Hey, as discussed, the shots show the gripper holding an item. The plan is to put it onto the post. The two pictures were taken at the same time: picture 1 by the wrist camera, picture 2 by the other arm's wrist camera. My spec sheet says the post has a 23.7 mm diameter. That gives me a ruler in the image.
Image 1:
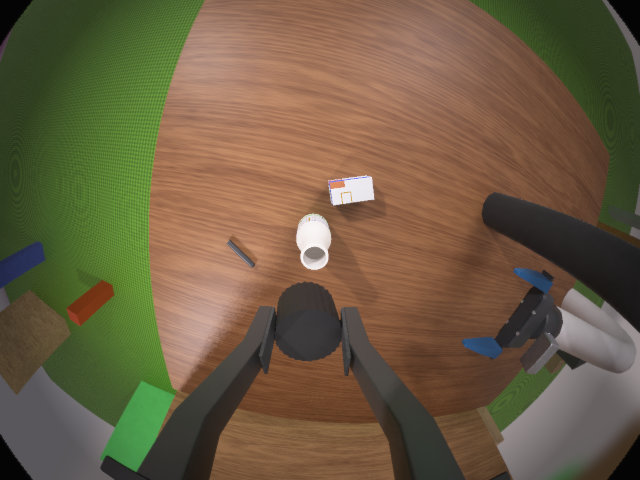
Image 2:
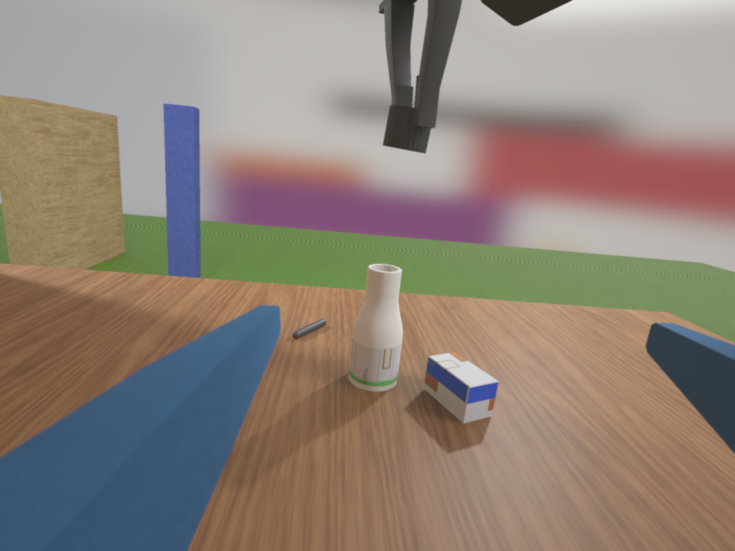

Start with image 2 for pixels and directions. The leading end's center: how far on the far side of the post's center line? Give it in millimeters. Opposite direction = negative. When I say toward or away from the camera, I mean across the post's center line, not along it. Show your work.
Image 2: leading end at (404, 149), post at (384, 268)
Image 1: leading end at (305, 307), post at (314, 257)
Let g be the gap along the axis, d the offset away from image 2's camera, and s the offset to the right in image 2
s ≈ 3.9 mm
In image 2 it looks 79.6 mm out along the axis: 0.97 g + 0.24 d = 79.6
In image 1 it looks -5.7 mm across the axis (right is positive): -0.91 d + 0.42 s = -5.7
Solving: g = 80.1 mm, d = 8.1 mm
=> +8.1
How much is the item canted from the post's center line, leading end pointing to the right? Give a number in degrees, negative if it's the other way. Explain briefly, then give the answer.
Leading end at (404, 149)
20 mm back along its center line: (410, 117)
If it were straight, that would be at (407, 117)
The difference has a component of 2.7 px to the right
At about 1.54 px/mm, that's 2.7 / 1.54 = 1.8 mm
Its rear end leans asin(1.8 / 20) = 5° that way, so its leading end points to the left
=> -5
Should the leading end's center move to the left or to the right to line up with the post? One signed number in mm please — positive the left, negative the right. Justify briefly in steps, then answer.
Leading end at (404, 149), post at (384, 268)
Gap along the axis ≈ 80.0 mm
Pushed straight on, it lands at (390, 266)
Its miss has a component of 5.5 px to the right
Scale that way ≈ 1.42 px/mm
Offset = 5.5 / 1.42 = 3.9 mm
=> +3.9
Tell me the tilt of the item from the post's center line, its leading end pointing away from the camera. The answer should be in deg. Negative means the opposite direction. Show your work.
If it were straight, the item would be seen about 92° from end-on
It's seen about 90° from end-on
Its rear end leans 92 - 90 = 2° nearer to the camera, so its leading end points further from the camera
=> +2
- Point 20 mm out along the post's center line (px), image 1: (315, 267)
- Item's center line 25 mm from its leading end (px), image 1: (308, 337)
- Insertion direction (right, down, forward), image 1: [-0.04, -0.33, 0.94]
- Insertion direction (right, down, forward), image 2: [-0.09, 0.96, 0.26]
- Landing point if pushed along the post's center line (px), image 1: (307, 250)
